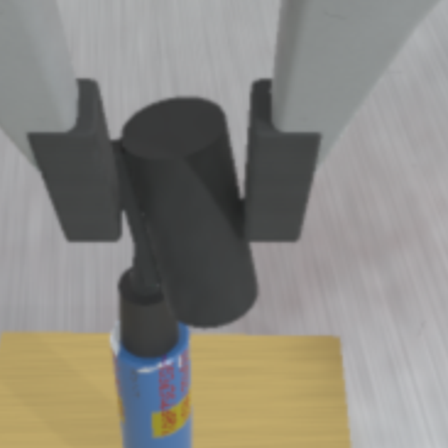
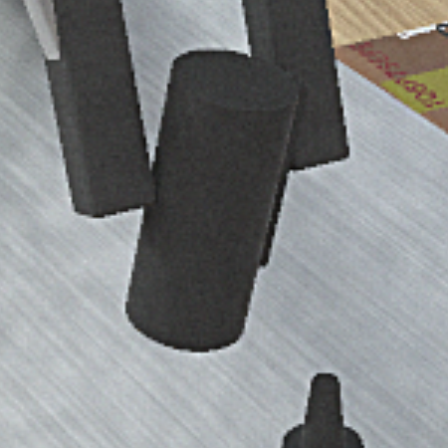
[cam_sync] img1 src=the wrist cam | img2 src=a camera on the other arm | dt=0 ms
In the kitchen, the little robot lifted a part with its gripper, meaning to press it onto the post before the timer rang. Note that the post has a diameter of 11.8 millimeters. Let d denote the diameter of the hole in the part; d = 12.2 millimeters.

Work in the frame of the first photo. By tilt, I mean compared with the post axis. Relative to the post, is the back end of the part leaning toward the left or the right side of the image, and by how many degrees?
Toward the left side, 9 degrees
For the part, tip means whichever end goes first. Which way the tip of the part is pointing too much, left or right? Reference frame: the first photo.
It points too much to the right.
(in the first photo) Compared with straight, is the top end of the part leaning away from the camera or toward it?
Away
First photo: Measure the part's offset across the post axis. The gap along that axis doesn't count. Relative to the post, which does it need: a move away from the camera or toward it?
away
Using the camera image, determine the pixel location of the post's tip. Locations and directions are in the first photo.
[143, 246]
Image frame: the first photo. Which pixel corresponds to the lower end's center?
[212, 295]
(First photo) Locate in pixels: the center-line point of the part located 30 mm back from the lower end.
[178, 149]
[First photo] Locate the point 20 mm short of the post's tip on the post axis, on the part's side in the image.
[137, 161]
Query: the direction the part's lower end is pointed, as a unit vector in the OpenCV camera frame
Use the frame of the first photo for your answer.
[0.16, 0.77, 0.62]
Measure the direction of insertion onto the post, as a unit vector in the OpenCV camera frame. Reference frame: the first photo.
[0.00, 0.73, 0.69]
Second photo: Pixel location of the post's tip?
[325, 380]
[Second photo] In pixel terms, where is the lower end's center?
[184, 319]
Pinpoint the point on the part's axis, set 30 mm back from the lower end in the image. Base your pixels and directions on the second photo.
[229, 109]
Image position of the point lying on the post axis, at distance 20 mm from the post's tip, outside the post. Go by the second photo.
[331, 243]
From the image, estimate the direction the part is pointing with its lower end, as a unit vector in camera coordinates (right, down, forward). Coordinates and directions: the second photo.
[-0.22, 0.79, 0.57]
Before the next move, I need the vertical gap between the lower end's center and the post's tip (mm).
4.0 mm
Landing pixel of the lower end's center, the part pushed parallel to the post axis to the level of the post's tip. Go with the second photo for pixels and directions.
[184, 345]
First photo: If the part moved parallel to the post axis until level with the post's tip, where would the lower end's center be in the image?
[212, 311]
